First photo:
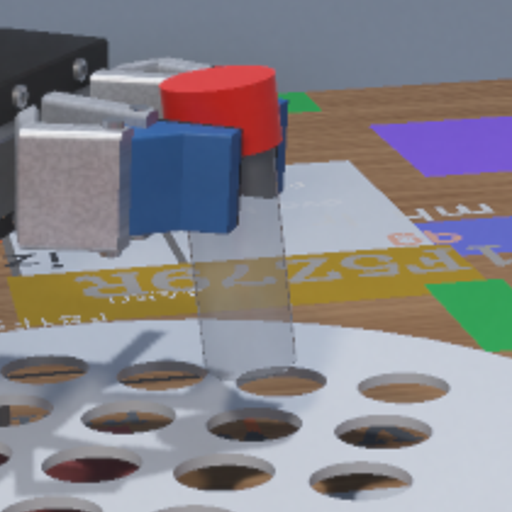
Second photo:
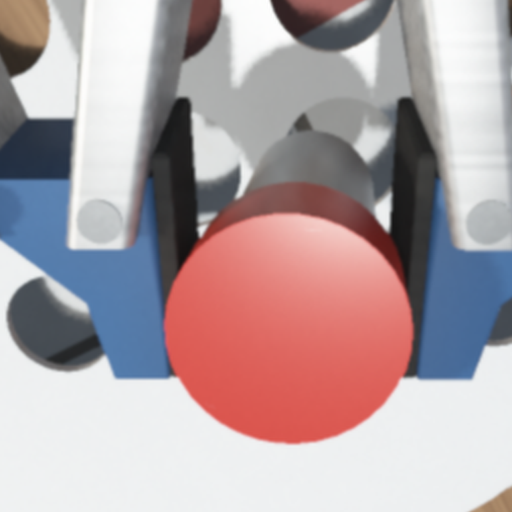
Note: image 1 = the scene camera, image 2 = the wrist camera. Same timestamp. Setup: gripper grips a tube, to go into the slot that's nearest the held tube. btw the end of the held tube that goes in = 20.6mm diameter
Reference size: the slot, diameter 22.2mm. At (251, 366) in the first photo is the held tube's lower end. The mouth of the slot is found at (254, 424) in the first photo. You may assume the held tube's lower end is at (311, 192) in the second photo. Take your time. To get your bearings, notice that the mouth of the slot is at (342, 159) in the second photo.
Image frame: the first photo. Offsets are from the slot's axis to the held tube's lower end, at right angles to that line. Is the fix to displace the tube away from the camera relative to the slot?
Yes
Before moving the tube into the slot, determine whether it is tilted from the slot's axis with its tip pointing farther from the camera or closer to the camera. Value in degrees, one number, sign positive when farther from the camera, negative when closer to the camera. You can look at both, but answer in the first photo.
0
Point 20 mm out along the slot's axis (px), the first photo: (252, 341)
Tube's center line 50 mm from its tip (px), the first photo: (225, 148)
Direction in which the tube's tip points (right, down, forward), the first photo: [0.12, 0.92, 0.37]
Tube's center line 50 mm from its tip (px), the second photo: (295, 287)
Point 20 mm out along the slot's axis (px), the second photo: (345, 192)
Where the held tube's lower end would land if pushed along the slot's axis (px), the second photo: (312, 166)
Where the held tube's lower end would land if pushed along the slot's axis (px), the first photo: (252, 433)
